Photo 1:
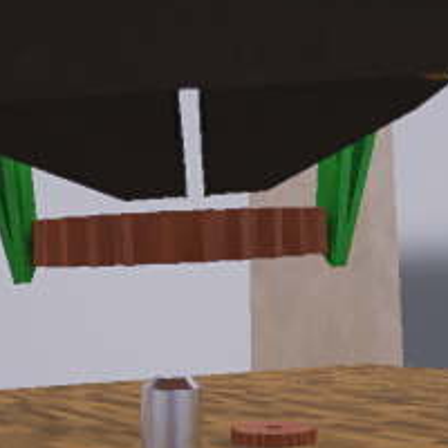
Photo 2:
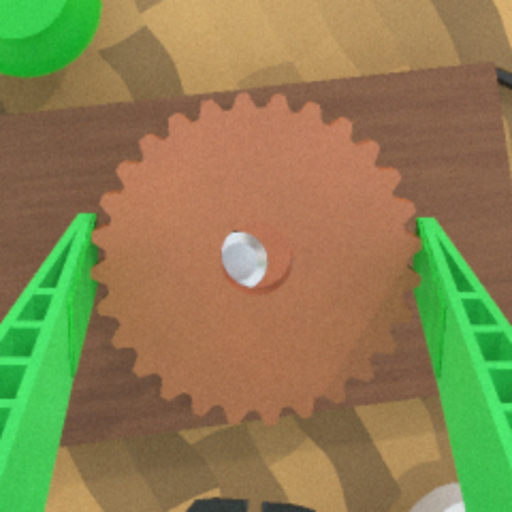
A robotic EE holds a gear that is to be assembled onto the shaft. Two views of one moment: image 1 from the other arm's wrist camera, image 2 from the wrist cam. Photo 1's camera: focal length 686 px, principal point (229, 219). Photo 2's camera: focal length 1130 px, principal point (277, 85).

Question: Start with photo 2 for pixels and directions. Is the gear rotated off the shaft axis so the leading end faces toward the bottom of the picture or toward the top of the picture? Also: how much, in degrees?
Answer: 7 degrees up
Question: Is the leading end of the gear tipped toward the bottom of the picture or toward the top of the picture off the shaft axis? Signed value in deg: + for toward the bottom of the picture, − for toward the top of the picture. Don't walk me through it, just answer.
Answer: -7
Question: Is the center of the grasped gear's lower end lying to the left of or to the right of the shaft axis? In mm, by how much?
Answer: 2.1 mm right
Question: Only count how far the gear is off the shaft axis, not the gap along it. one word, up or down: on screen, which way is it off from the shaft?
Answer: up
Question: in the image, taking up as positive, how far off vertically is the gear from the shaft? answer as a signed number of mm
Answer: +2.2 mm
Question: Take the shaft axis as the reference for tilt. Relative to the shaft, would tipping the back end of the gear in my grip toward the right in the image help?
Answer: Yes
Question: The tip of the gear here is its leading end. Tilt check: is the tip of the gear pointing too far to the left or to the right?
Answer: right
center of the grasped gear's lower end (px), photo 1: (182, 258)
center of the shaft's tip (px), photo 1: (172, 376)
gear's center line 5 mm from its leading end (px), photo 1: (181, 232)
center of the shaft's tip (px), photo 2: (239, 261)
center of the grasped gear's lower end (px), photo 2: (256, 252)
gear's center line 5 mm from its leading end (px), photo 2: (256, 256)
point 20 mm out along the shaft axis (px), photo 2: (243, 264)
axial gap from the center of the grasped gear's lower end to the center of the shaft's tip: 22.4 mm
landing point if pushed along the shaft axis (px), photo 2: (249, 250)
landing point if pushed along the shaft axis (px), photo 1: (182, 375)
